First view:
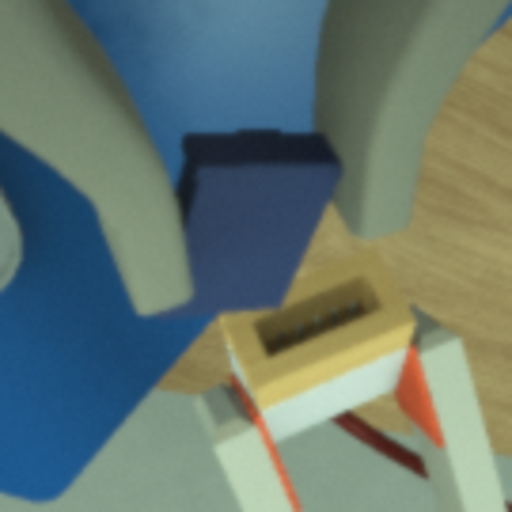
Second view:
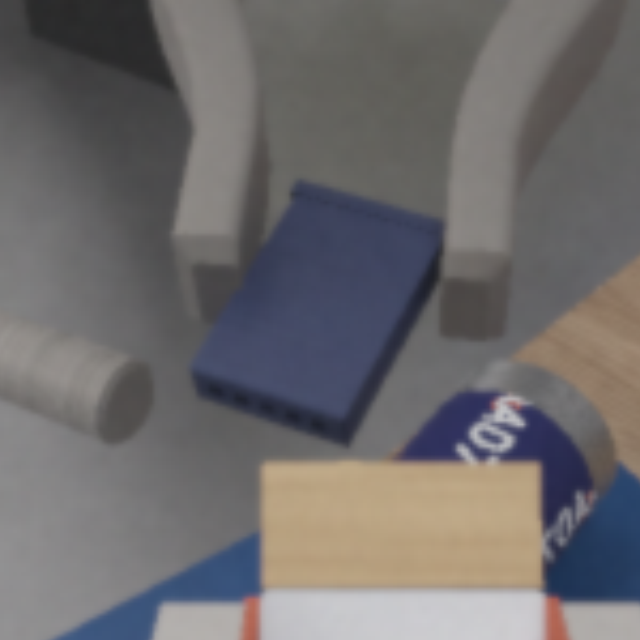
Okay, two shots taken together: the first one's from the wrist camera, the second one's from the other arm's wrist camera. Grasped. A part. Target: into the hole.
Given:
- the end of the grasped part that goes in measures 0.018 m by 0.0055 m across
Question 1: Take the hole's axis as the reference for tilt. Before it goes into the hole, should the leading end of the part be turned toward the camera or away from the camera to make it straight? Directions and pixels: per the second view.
away
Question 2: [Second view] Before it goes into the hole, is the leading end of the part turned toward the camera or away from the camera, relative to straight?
toward
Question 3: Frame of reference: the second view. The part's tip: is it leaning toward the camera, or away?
toward
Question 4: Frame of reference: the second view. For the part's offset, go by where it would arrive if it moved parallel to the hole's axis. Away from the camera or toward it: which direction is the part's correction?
Toward the camera.
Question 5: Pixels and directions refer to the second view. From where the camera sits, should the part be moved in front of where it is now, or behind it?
in front
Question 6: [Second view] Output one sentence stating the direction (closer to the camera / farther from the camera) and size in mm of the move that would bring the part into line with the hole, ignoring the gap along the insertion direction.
Move it 4.8 mm closer to the camera.
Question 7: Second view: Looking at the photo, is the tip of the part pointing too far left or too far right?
It's pointing too far left.
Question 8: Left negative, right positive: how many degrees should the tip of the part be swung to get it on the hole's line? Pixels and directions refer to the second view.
25°
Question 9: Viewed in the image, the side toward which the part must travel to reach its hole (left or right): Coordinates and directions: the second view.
Right
